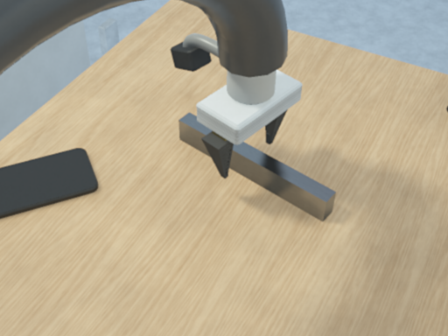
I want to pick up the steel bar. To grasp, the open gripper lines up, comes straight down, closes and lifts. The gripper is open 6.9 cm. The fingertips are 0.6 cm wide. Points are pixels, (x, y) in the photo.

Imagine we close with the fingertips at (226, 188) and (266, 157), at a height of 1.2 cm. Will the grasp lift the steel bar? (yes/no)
yes
